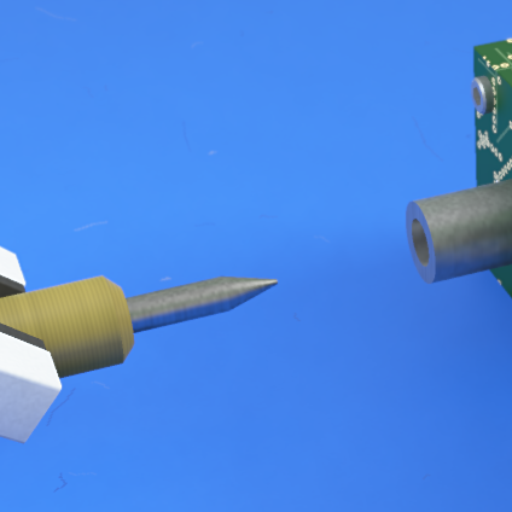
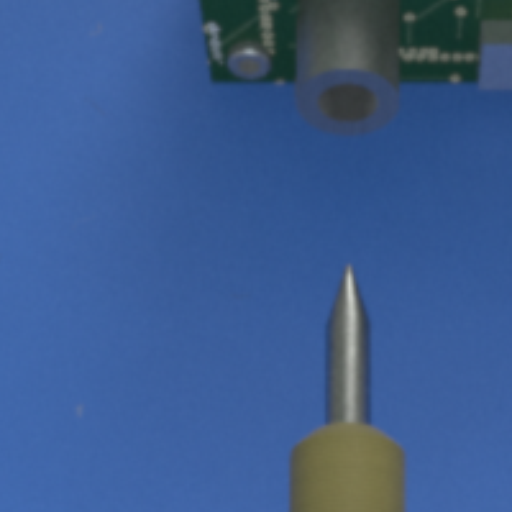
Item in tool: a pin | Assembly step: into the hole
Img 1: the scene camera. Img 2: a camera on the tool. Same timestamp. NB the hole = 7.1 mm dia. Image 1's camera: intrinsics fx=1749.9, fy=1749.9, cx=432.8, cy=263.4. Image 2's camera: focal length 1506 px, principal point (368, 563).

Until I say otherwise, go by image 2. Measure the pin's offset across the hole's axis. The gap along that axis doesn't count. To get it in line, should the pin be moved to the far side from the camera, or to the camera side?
To the camera side, 0.9 mm.
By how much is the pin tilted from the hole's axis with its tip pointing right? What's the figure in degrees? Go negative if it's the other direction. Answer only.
0
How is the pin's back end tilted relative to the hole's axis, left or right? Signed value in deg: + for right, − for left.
0
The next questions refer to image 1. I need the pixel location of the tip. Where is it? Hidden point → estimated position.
(276, 281)
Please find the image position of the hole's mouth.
(420, 242)
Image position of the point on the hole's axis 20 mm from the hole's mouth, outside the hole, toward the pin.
(287, 273)
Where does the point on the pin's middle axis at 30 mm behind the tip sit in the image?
(65, 330)
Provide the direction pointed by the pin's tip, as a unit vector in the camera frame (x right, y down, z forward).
[0.93, -0.22, 0.29]
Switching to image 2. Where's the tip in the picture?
(348, 266)
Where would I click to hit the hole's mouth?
(347, 103)
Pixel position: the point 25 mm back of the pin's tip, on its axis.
(347, 469)
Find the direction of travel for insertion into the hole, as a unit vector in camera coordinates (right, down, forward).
[0.00, -0.93, 0.36]
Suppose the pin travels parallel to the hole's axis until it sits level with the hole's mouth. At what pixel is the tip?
(349, 107)
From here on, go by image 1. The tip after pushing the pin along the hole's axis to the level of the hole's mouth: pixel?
(420, 248)
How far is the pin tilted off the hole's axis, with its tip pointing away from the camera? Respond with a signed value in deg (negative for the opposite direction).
0
